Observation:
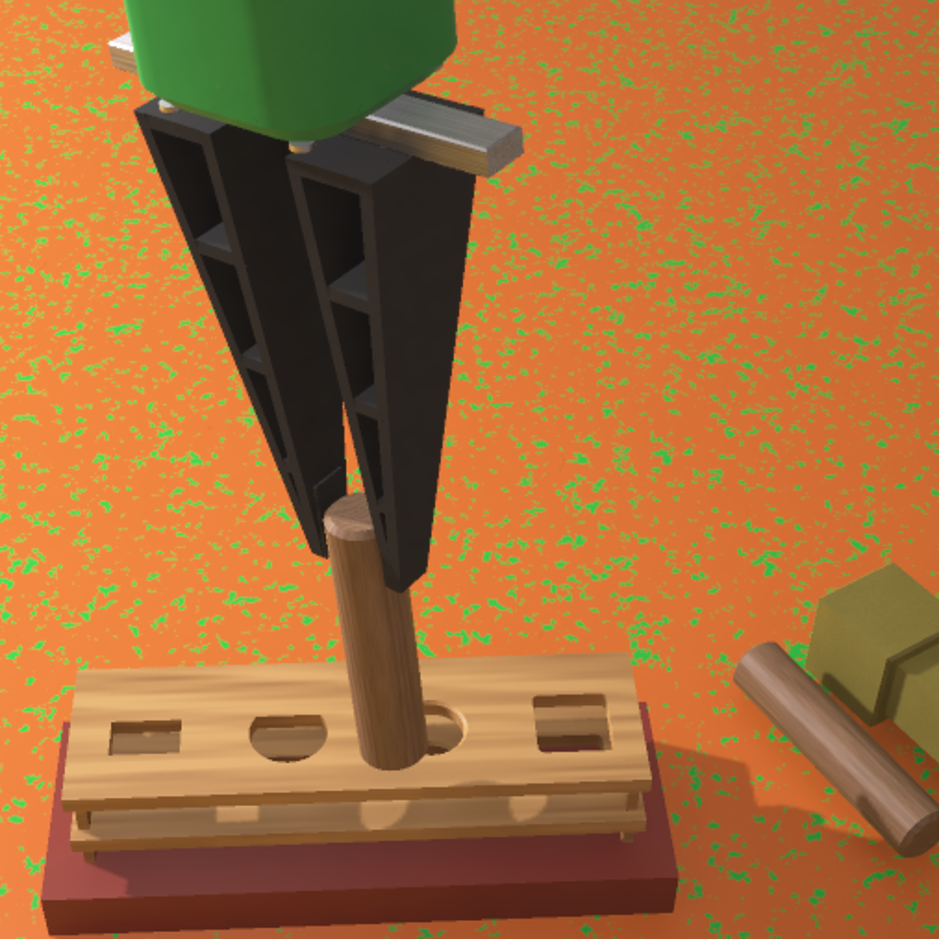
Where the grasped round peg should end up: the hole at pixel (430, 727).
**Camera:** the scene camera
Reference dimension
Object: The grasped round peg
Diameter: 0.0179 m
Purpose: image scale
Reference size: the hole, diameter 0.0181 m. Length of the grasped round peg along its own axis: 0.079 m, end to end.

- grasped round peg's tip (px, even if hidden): x=394, y=749
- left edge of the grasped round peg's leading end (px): x=366, y=751
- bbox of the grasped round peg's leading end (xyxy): [366, 729, 422, 770]
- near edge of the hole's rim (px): x=431, y=753
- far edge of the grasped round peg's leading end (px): x=394, y=729
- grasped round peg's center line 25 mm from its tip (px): x=384, y=679
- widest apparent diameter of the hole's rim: 67 px
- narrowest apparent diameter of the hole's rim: 50 px
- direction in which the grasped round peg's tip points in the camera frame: [0.10, 0.76, 0.64]
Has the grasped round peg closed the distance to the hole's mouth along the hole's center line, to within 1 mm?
no
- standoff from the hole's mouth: 11 mm
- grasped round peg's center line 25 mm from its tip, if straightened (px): x=393, y=683
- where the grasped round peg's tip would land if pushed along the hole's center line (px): x=394, y=778
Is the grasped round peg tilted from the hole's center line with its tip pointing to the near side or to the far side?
near side
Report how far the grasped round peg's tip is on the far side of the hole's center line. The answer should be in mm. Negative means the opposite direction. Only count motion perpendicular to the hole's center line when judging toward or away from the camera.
-18
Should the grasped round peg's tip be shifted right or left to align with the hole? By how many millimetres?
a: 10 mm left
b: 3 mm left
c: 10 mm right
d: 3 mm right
c
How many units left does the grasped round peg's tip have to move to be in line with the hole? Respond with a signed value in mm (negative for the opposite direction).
-10
